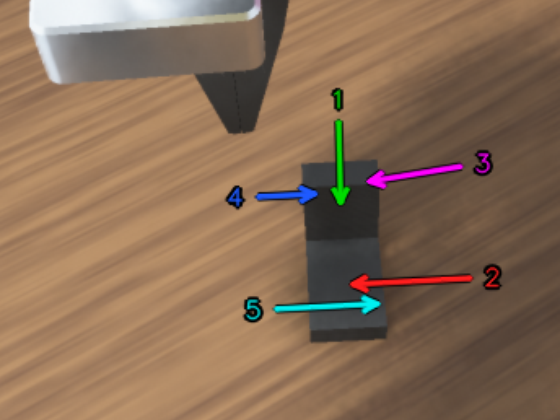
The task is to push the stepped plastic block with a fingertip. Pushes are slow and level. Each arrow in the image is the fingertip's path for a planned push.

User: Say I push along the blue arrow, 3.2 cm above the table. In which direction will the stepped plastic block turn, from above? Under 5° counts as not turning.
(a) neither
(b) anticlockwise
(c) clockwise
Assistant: c
